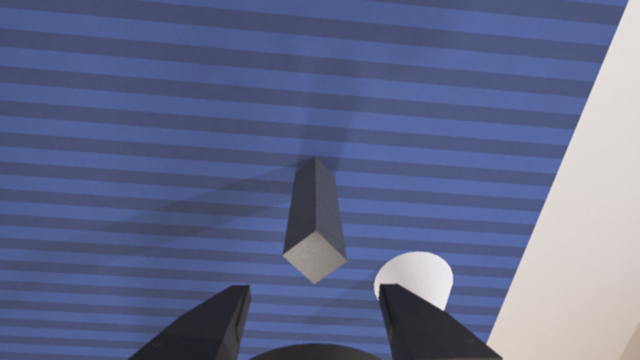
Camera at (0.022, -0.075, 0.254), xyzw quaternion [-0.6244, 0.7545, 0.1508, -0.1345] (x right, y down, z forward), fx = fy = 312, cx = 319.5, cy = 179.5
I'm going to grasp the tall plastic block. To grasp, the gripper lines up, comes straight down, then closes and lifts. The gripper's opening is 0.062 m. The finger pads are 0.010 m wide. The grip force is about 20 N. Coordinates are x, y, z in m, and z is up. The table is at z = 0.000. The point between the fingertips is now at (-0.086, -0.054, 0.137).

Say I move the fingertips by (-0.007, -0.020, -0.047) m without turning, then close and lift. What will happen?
A finger hits the tall plastic block on the way in.
